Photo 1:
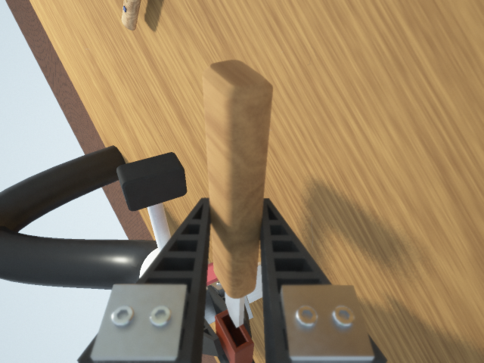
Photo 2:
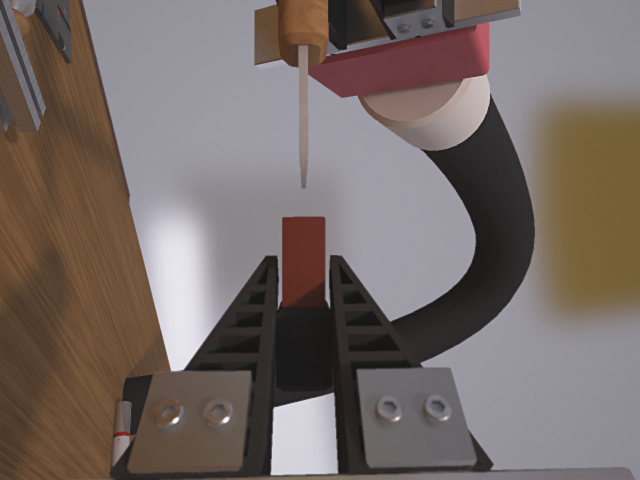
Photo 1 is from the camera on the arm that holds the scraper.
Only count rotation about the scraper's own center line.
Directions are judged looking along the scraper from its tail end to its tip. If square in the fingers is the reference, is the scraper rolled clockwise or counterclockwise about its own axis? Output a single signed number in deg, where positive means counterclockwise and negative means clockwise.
29
